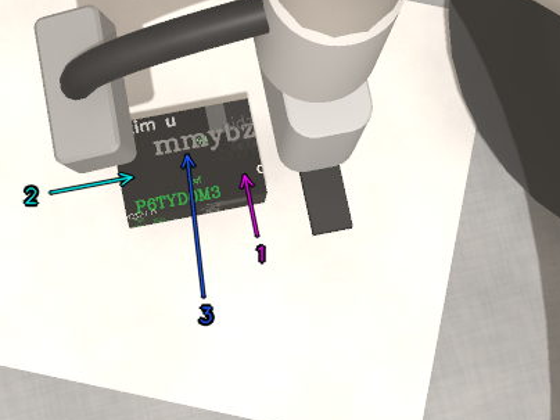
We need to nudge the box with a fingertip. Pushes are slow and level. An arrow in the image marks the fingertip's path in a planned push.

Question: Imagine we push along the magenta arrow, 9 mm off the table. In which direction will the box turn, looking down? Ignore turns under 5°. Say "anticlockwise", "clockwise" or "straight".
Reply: anticlockwise
